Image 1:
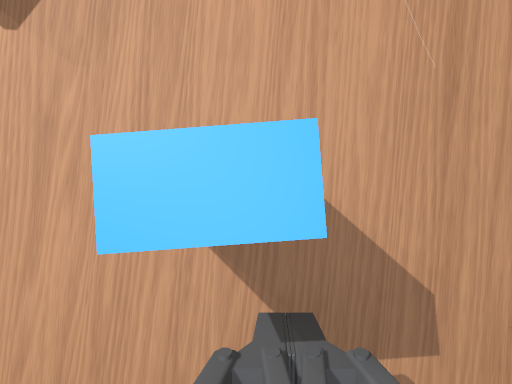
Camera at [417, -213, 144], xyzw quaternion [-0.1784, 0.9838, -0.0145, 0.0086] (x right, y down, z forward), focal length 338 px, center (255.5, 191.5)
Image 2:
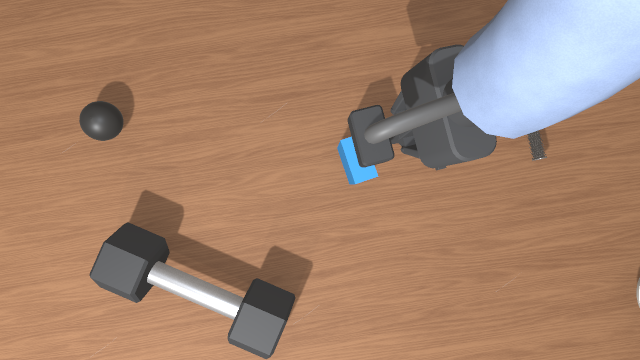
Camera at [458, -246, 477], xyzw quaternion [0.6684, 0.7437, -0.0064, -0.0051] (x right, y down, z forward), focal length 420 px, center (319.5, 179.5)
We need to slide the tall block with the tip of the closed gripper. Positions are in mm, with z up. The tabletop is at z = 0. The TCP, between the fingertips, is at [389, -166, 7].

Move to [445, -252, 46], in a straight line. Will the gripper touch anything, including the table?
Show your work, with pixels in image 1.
Path of the gripper's tip: [285, 336] to [218, 43]
Height above the table: 7 mm to 46 mm
After 39 mm, a finger hits the tall block at [237, 225].
Answer: Yes
